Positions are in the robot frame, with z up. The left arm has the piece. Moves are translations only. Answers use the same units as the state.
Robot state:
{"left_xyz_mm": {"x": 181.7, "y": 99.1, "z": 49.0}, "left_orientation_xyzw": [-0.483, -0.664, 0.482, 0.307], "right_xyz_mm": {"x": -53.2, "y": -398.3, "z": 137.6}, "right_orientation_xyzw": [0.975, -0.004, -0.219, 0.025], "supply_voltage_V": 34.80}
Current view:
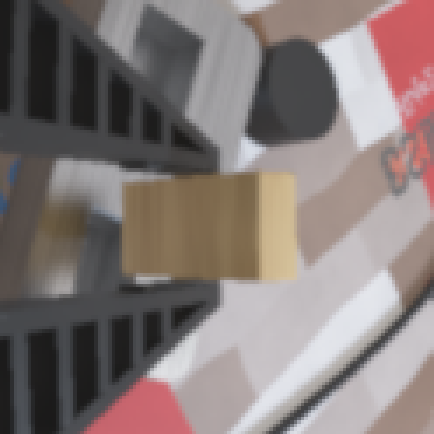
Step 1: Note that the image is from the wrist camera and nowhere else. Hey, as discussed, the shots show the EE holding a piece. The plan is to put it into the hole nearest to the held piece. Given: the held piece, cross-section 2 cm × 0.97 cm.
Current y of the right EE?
-398.3 mm

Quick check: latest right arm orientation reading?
[0.975, -0.004, -0.219, 0.025]

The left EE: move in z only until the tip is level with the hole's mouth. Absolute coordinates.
{"x": 181.7, "y": 99.1, "z": 39.3}

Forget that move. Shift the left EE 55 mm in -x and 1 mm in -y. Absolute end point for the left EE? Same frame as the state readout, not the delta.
{"x": 126.7, "y": 98.1, "z": 49.0}
